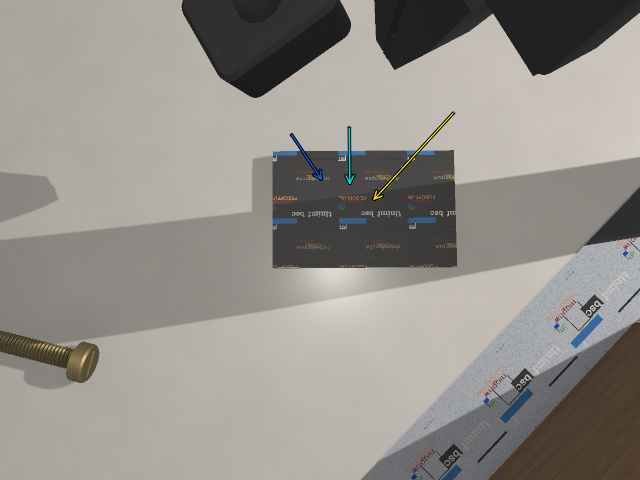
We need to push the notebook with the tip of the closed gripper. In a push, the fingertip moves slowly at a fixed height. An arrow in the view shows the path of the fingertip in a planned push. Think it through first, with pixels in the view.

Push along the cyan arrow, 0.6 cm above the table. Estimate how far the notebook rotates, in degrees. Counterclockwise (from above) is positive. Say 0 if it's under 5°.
Center of mass: (363, 209)
Path: (349, 127) to (349, 183)
Looking along the push, its line passes 1.1 cm right of the center of mass.
Pushing on the right turns it counterclockwise.
Answer: 9
